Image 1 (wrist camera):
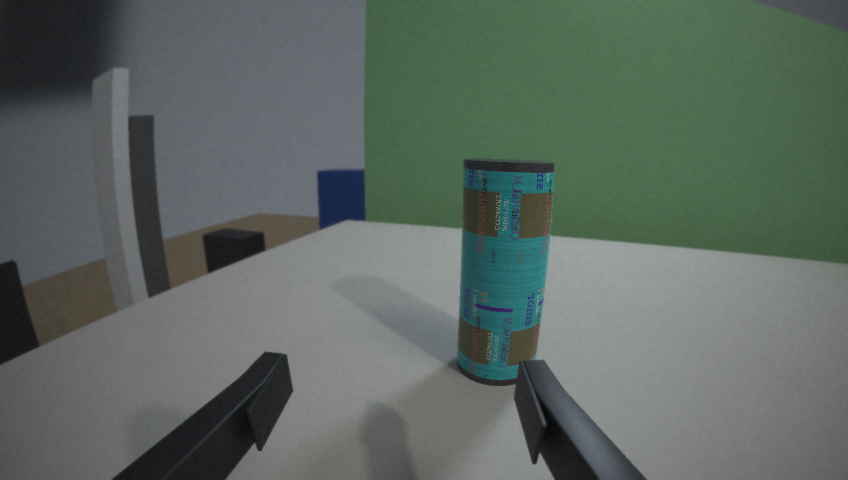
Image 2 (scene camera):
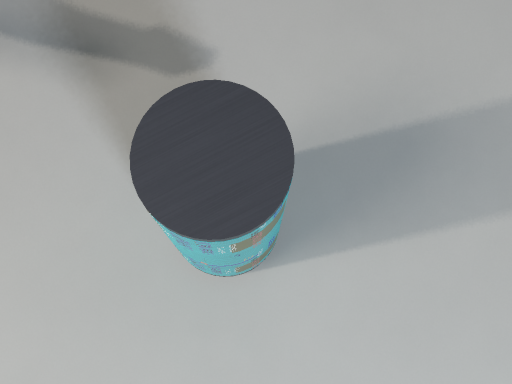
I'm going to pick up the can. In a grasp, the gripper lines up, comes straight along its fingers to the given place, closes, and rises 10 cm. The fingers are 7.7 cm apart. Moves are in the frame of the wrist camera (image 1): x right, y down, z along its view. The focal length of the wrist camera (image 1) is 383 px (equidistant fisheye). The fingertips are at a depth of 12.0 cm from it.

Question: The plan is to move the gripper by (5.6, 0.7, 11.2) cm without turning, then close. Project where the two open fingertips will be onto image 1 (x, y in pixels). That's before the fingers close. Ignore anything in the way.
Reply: (440, 325) and (559, 324)

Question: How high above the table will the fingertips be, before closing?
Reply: 3.3 cm

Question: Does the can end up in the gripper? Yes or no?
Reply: Yes
